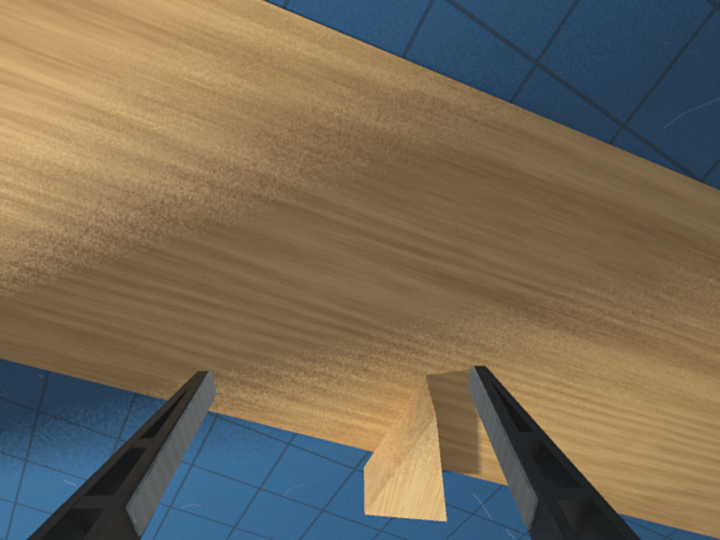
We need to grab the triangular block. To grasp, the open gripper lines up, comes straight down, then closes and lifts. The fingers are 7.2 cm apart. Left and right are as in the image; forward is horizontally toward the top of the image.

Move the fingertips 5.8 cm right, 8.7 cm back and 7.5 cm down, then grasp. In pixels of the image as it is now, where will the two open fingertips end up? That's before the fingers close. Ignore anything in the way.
(388, 411) and (511, 409)

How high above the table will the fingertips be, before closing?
0.9 cm

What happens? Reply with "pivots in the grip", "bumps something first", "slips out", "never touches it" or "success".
success
